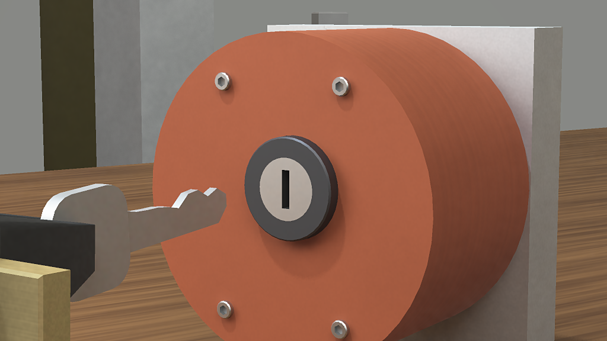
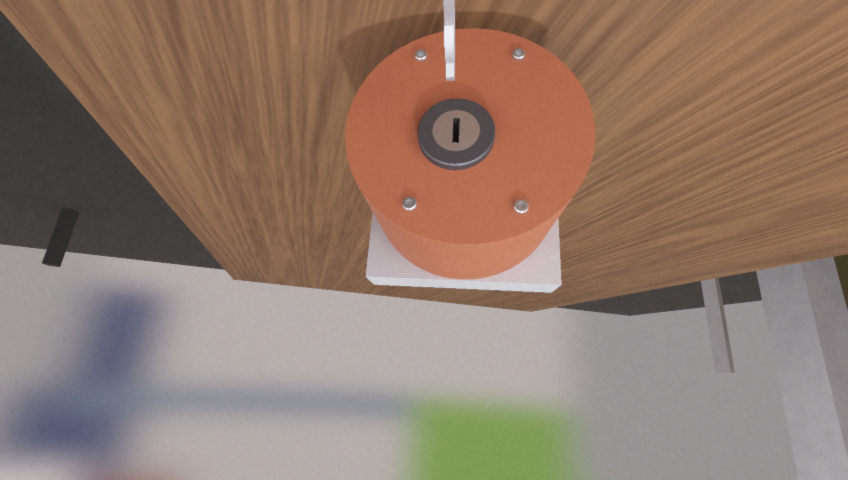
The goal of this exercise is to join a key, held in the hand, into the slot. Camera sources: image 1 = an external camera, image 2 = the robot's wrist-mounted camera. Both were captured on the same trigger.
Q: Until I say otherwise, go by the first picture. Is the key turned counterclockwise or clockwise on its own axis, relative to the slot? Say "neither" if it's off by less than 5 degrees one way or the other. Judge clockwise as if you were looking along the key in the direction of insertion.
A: neither

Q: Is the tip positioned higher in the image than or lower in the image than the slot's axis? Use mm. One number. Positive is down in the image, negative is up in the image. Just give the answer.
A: -0.7

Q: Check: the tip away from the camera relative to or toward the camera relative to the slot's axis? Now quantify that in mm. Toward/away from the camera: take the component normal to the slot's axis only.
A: 1.5 mm toward

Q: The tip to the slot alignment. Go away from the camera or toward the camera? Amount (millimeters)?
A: 1.5 mm away

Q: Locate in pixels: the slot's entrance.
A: (285, 189)

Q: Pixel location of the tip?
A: (222, 199)

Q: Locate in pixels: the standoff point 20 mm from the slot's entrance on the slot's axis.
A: (233, 200)

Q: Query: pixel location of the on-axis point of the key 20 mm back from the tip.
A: (162, 218)

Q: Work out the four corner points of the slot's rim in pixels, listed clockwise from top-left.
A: (281, 169), (289, 170), (289, 209), (281, 208)

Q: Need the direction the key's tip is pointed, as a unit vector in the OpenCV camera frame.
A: [0.56, -0.17, 0.81]

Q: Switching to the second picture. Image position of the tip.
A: (450, 76)

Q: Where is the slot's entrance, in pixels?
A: (456, 130)

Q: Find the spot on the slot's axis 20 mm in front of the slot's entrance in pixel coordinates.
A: (455, 87)

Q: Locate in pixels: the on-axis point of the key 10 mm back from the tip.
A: (450, 43)

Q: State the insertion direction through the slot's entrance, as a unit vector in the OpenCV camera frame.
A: [0.08, 0.31, 0.95]

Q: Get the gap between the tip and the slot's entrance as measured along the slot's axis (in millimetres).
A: 25.2

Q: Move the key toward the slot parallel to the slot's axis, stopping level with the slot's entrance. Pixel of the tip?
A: (451, 132)

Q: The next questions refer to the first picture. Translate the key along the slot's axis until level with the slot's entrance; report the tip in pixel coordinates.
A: (290, 185)

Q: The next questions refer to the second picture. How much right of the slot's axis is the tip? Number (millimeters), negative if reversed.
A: -1.3
